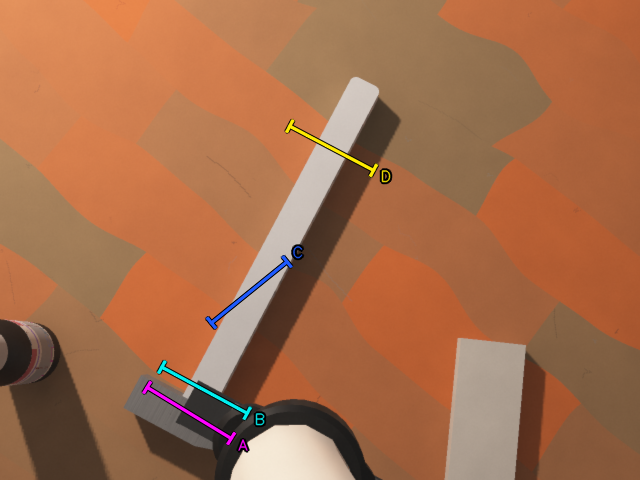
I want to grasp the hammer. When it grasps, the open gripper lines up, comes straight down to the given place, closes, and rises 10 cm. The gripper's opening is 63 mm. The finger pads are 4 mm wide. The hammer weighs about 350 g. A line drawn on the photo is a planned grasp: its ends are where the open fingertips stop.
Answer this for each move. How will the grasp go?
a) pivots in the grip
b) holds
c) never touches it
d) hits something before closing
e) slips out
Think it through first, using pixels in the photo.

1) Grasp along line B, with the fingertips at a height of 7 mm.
Open fingertips: (161, 367) and (247, 413)
Way in: clear.
The fingers overlap it by 10 mm from their tips.
Width at the pads: 20 mm
Once gripped, the pads press on it head-on.
Weight: about 350 g
Center of mass: (200, 390), 2 mm horizontally from the middle of where it's gripped
The pads can hold that.
Answer: b
